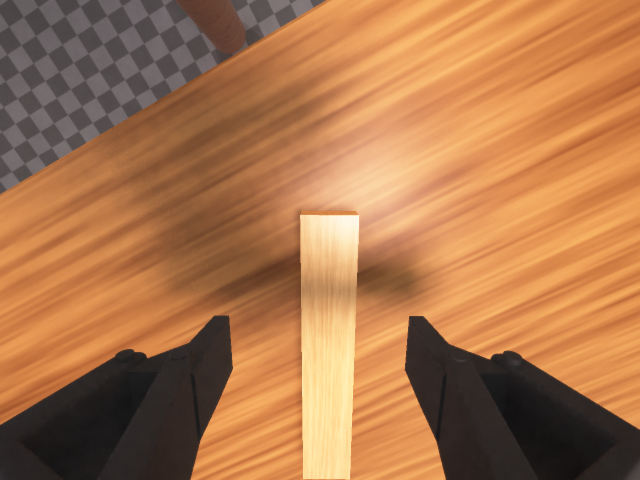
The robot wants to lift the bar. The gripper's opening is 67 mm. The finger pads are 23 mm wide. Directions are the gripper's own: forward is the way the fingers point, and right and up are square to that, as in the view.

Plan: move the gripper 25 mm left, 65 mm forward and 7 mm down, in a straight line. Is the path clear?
No.

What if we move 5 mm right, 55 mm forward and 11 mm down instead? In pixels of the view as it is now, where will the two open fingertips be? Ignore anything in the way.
(269, 305) and (387, 305)

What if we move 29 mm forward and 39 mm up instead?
(243, 226) and (395, 227)
